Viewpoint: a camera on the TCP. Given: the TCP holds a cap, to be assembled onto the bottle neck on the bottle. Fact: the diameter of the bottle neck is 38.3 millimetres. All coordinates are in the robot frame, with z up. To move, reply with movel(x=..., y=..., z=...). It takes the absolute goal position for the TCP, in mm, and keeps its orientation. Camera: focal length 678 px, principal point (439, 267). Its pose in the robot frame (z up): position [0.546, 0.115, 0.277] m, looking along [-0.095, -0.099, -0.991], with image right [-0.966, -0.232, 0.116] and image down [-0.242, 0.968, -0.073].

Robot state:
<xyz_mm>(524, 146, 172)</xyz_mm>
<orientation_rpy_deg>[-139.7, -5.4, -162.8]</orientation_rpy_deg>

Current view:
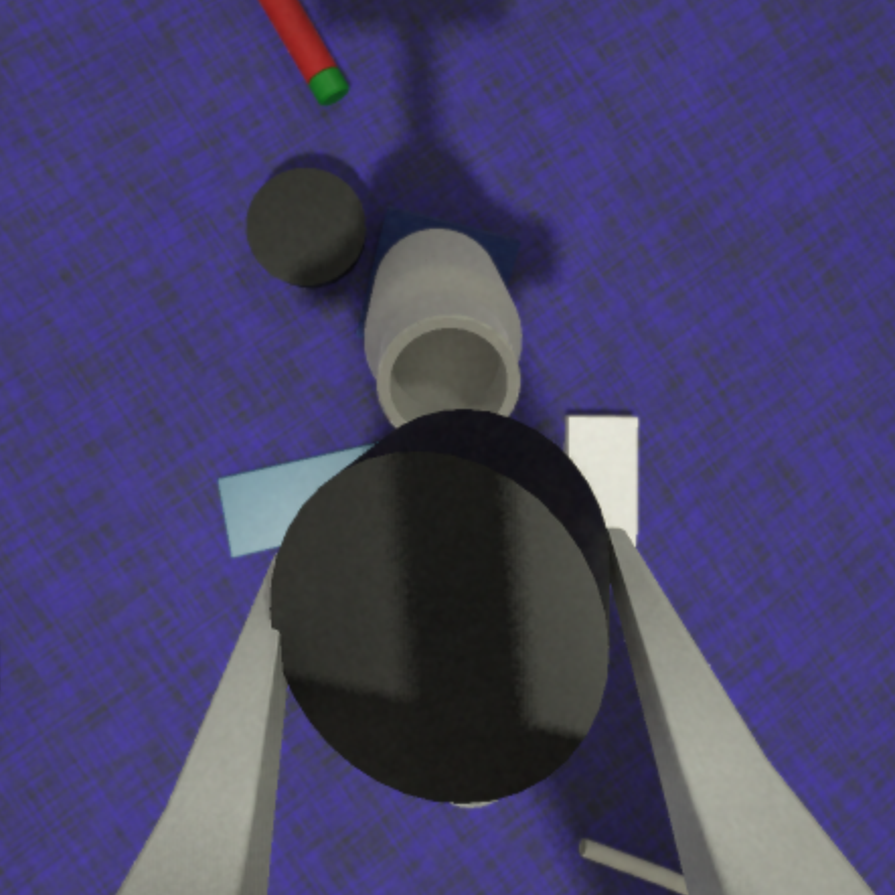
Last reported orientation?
[-139.7, -5.4, -162.8]

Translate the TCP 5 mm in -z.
movel(x=524, y=146, z=167)

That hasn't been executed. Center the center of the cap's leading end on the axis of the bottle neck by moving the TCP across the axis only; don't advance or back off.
movel(x=523, y=149, z=171)
